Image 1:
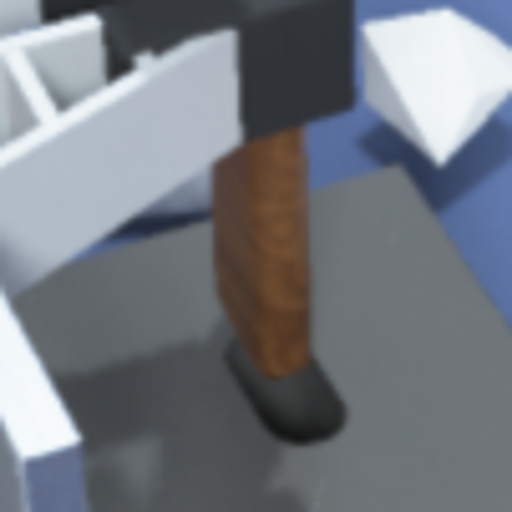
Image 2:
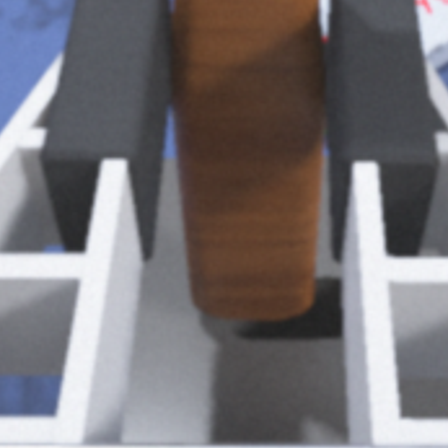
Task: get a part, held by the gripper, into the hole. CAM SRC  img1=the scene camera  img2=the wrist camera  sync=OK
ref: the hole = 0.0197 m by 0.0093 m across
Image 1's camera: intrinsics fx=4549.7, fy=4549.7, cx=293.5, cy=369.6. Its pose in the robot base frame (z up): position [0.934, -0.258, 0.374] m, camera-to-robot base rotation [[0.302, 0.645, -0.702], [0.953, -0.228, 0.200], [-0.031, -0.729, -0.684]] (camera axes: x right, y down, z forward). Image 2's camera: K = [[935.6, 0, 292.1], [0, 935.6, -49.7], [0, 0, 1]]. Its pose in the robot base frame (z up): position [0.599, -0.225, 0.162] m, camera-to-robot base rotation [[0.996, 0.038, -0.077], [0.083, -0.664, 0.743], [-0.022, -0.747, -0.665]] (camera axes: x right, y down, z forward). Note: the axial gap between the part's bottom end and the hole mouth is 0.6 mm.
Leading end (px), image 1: [264, 347]
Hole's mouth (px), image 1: [285, 384]
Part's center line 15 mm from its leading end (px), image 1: [261, 248]
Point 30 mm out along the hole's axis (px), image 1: [276, 173]
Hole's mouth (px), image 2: [293, 307]
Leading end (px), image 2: [252, 306]
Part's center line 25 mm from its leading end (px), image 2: [250, 206]
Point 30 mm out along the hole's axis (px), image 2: [287, 182]
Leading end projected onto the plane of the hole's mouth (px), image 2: [252, 309]
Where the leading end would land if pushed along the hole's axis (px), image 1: [264, 352]

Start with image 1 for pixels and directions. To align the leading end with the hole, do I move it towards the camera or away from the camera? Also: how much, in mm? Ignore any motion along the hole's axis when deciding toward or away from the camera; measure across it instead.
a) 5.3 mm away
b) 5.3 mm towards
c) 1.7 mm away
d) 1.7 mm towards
b

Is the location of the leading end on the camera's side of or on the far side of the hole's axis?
Far side

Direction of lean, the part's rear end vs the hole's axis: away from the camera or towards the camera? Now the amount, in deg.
2° towards

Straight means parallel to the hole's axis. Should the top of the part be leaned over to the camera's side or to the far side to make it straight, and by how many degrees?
To the far side, 2 degrees.

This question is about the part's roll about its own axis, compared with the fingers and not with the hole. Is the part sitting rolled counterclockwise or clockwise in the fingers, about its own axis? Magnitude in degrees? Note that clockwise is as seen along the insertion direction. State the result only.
0°
